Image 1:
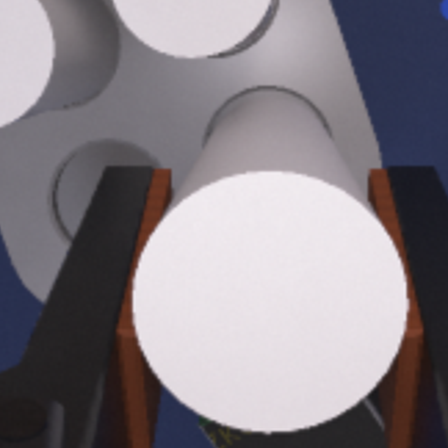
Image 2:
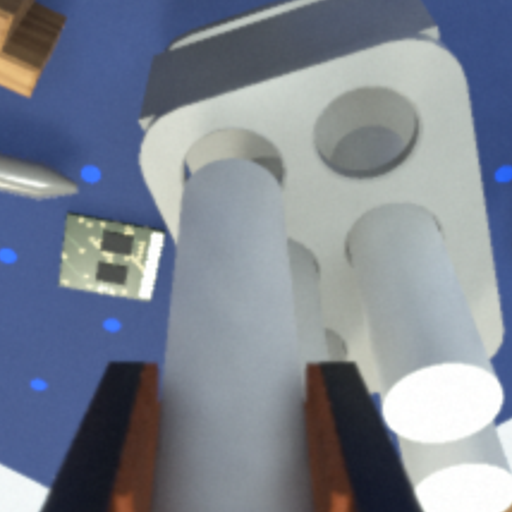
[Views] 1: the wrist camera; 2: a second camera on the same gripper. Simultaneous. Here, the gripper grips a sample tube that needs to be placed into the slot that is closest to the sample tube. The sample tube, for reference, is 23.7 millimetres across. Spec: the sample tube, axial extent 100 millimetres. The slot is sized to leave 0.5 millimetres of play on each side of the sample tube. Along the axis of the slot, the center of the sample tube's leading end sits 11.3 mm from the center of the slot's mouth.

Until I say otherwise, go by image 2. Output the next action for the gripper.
It's lined up and straight, so push it straight in.
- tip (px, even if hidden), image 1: [270, 159]
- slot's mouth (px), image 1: [268, 151]
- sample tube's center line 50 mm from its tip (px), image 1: [270, 206]
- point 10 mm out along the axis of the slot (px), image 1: [268, 157]
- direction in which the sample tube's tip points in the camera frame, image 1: [0.00, 0.02, 1.00]
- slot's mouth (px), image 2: [233, 175]
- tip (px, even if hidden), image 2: [232, 200]
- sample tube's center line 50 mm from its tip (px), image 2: [232, 354]
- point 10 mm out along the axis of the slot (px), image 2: [233, 197]
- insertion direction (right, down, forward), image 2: [0.00, -0.61, 0.79]
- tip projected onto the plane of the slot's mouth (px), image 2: [232, 174]
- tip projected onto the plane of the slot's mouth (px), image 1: [270, 152]

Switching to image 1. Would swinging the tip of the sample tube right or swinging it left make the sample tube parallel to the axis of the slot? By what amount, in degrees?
0.0°
